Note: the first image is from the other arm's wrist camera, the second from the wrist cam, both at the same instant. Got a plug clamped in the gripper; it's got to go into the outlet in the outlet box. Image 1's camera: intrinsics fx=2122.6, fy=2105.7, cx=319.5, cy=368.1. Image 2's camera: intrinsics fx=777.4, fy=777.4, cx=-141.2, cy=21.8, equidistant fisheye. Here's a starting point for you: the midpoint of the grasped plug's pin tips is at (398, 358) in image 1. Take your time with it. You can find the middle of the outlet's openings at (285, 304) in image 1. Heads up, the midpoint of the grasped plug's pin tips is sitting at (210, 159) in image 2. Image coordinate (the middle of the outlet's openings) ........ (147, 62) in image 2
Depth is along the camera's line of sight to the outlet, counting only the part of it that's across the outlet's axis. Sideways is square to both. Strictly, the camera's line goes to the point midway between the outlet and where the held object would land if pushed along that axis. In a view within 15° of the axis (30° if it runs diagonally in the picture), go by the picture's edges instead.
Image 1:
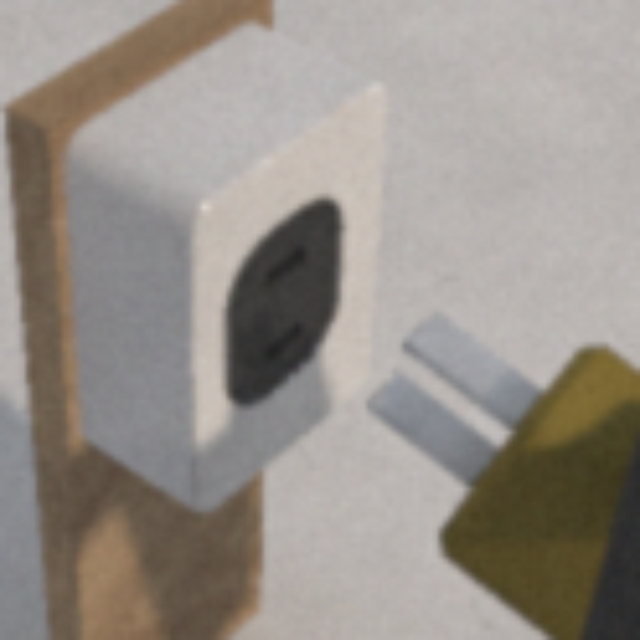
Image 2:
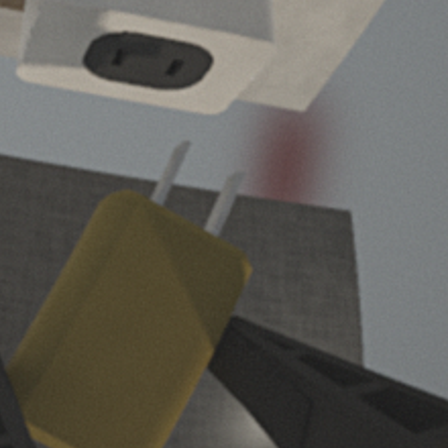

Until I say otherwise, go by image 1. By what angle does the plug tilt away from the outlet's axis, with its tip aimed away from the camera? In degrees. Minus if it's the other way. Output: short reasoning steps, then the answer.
If it were straight, the plug would be seen about 65° from end-on
It's seen about 85° from end-on
Its tail end leans 85 - 65 = 20° further from the camera, so its tip points nearer to the camera
=> -20

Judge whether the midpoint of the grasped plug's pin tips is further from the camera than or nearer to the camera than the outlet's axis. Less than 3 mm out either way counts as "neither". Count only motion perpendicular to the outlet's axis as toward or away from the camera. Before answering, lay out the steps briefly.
Image 1: tip at (398, 358), outlet at (285, 304)
Image 2: tip at (210, 159), outlet at (147, 62)
Let g be the gap along the axis, d the offset away from image 1's camera, and s the offset downward in image 1
s ≈ -1.1 mm
In image 1 it looks 14.2 mm out along the axis: 0.88 g + 0.48 d = 14.2
In image 2 it looks 13.8 mm across the axis (right is positive): -0.91 d - 0.42 s = 13.8
Solving: g = 24.1 mm, d = -14.7 mm
=> nearer

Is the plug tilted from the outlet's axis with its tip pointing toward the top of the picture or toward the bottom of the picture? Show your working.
Tip at (398, 358)
20 mm back along its center line: (539, 465)
If it were straight, that would be at (542, 440)
The difference has a component of 23.6 px toward the bottom of the picture
At about 8.97 px/mm, that's 23.6 / 8.97 = 2.6 mm
Its tail end leans asin(2.6 / 20) = 7° that way, so its tip points toward the top of the picture
=> up

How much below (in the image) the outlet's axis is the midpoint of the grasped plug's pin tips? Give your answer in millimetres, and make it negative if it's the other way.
-1.1

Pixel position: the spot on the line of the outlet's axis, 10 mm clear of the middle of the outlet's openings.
(347, 340)

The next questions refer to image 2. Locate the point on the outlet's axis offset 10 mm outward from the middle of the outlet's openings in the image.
(145, 103)

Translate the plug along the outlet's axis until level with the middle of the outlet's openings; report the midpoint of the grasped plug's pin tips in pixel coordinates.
(211, 52)

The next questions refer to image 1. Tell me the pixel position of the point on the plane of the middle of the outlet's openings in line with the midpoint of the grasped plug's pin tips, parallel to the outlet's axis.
(238, 267)

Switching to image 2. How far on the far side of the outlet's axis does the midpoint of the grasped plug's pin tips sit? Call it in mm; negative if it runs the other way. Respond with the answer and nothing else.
-4.6

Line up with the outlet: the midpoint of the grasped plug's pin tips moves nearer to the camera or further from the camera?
further

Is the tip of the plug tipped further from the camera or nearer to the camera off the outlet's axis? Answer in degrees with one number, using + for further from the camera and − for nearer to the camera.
0
